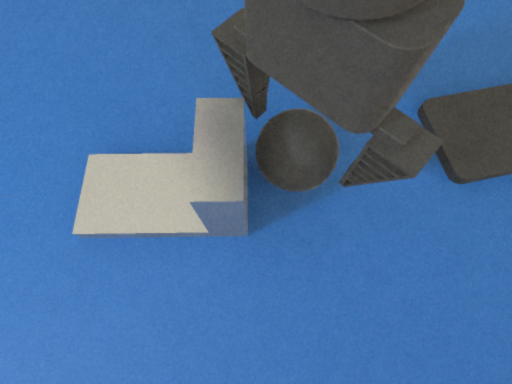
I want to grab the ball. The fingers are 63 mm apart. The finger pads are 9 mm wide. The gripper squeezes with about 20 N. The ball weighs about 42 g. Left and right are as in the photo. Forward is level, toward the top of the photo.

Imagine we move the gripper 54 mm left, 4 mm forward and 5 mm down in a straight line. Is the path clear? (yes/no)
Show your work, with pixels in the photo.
Path of the gripper's tip: [300, 145] to [212, 143]
Height above the table: 33 mm to 29 mm
After 12 mm, a finger hits the ball at [327, 172].
Answer: no
